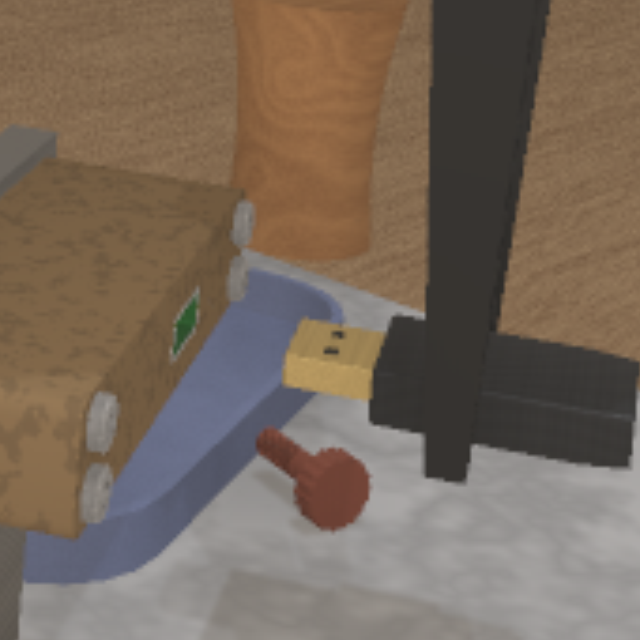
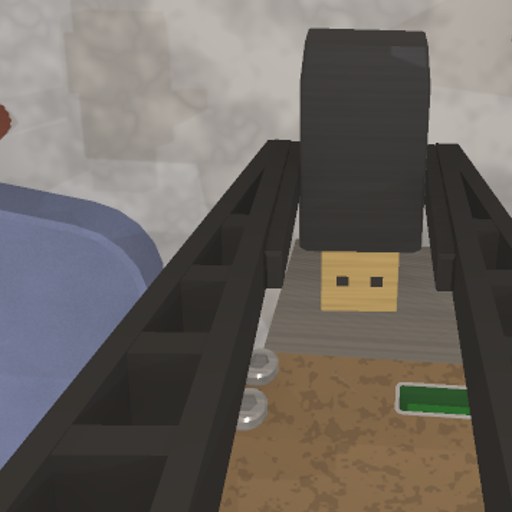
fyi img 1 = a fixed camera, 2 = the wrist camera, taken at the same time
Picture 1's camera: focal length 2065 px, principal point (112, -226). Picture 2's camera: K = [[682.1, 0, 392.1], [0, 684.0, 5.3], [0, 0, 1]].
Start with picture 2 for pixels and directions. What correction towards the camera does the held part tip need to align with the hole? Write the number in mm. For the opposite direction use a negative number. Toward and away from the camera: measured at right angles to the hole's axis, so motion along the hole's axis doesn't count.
6
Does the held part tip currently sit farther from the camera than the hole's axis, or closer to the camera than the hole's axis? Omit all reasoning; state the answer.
Farther
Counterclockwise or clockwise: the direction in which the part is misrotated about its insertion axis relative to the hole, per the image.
counterclockwise
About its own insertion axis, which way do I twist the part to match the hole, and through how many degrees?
Clockwise, through 4 degrees.
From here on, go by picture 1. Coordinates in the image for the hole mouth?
(185, 324)
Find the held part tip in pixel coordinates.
(291, 350)
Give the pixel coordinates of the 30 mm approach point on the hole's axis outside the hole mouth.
(417, 367)
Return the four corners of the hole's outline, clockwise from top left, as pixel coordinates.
(198, 290), (195, 326), (172, 359), (175, 322)
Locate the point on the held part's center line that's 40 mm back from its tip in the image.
(595, 406)
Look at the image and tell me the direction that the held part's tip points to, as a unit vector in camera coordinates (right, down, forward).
[-0.96, -0.11, 0.26]
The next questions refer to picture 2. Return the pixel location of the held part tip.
(359, 302)
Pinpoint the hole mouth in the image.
(438, 400)
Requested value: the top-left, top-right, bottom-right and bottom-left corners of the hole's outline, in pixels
(399, 385), (477, 390), (479, 416), (398, 410)
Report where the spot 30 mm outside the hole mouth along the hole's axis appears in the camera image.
(450, 232)
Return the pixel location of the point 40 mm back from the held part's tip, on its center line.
(365, 69)
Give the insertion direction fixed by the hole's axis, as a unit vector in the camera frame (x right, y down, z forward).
[-0.04, 0.96, 0.27]
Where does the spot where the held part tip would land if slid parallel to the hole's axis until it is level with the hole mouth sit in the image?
(357, 363)
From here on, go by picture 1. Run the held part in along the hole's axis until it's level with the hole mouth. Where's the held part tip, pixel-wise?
(205, 334)
